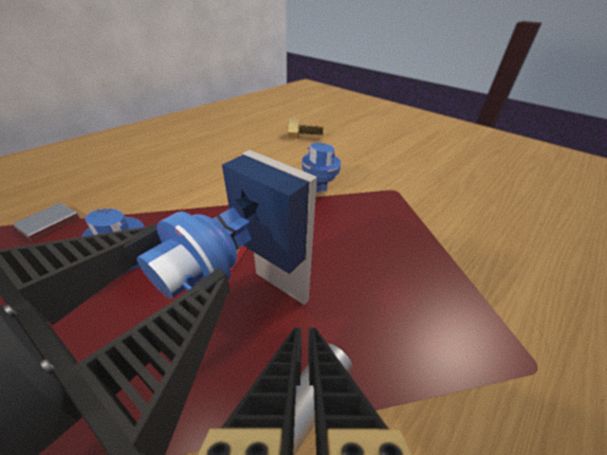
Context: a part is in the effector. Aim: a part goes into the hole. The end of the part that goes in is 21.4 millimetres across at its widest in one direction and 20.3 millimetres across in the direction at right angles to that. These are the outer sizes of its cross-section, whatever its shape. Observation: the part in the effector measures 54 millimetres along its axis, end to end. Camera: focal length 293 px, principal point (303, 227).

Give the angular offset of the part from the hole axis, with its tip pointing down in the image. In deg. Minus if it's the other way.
1
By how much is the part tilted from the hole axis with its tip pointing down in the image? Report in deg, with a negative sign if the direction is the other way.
1
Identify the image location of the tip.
(240, 223)
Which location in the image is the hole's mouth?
(247, 207)
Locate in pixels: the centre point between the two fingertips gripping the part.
(190, 255)
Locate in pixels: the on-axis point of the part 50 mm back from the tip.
(161, 273)
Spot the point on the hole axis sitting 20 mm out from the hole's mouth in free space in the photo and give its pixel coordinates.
(221, 223)
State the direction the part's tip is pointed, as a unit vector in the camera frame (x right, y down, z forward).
[0.62, -0.49, 0.61]
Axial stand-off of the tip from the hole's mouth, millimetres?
9.9 mm
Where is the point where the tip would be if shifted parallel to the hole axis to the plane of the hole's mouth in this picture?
(252, 215)
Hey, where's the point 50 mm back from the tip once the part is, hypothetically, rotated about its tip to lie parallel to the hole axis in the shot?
(163, 275)
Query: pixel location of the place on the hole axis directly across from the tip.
(235, 214)
